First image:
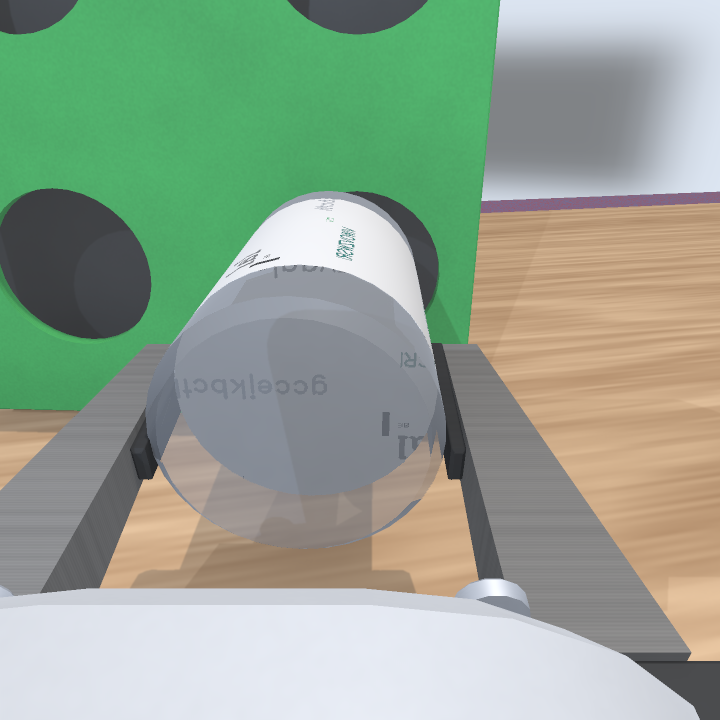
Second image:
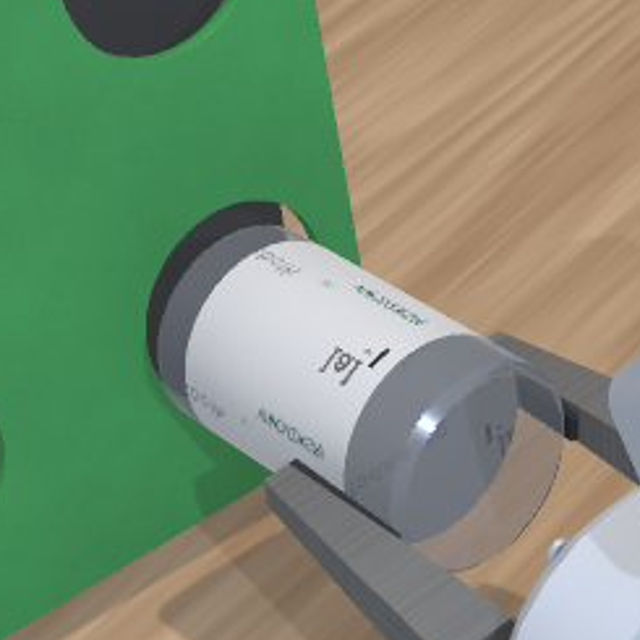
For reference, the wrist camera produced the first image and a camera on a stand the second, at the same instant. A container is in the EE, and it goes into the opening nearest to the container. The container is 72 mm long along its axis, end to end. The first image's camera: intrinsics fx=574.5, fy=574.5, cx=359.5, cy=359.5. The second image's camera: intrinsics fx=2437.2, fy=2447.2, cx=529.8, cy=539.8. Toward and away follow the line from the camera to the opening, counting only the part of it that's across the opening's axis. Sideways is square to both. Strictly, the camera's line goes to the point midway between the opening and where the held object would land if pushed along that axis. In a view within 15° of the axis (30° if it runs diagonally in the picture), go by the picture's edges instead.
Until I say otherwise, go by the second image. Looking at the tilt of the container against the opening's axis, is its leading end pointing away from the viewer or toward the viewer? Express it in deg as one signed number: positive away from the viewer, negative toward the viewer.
-1
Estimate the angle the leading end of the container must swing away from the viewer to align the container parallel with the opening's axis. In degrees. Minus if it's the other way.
1
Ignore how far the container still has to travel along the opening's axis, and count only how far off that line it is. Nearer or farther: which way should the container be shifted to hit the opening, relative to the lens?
Farther
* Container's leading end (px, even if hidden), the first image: [331, 274]
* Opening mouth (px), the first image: [357, 275]
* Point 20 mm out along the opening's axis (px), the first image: [353, 301]
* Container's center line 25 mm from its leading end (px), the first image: [323, 313]
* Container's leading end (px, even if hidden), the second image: [239, 321]
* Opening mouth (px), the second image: [236, 303]
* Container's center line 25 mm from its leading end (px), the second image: [319, 371]
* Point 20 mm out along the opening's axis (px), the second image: [297, 341]
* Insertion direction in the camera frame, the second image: [-0.66, -0.42, 0.62]
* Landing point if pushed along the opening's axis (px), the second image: [210, 303]
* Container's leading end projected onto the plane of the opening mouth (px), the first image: [334, 263]
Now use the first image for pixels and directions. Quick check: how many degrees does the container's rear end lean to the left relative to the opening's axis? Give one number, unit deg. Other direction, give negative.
-1
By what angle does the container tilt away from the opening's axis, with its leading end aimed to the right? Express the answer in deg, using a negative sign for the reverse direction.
-1
